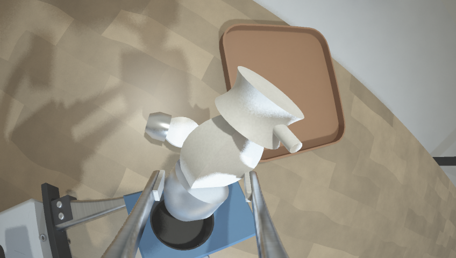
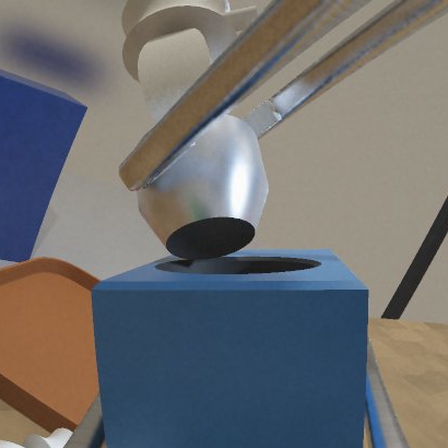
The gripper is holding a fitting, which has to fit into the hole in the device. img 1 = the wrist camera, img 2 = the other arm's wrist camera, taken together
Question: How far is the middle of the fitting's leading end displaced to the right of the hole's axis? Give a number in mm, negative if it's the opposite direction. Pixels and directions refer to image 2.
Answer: -5.0
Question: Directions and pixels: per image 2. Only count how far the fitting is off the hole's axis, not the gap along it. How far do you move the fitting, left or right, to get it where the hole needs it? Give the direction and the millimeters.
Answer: 5.0 mm right
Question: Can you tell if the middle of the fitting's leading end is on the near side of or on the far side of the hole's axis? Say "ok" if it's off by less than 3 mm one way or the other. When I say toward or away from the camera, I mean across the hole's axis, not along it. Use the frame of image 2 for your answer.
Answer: ok
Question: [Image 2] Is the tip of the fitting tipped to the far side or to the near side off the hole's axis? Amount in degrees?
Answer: 29° to the near side
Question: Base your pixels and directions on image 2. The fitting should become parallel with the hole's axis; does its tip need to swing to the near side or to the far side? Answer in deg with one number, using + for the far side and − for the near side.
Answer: 29
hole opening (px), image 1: [182, 218]
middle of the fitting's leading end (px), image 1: [181, 205]
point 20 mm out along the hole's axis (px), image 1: [188, 207]
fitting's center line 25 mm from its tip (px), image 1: [209, 170]
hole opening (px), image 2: [238, 263]
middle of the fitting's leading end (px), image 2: [210, 240]
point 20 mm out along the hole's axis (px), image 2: [236, 155]
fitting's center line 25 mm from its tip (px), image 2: [193, 135]
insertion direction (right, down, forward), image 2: [0.01, 0.99, 0.10]
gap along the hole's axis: 4.4 mm
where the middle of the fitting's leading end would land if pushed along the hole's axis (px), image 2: [211, 263]
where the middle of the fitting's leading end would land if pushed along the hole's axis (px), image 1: [180, 208]
